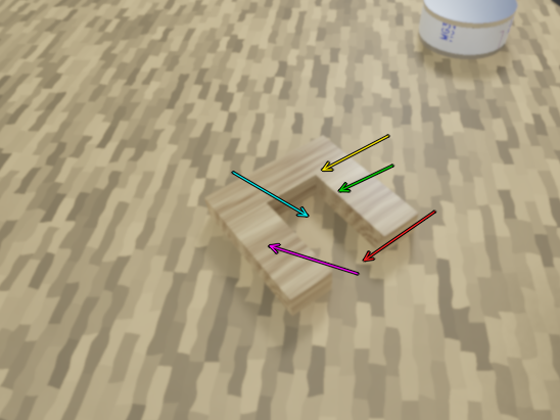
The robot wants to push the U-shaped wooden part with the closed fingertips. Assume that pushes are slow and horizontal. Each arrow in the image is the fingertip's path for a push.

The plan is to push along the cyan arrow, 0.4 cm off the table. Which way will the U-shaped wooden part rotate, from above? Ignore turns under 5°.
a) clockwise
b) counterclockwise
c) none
c
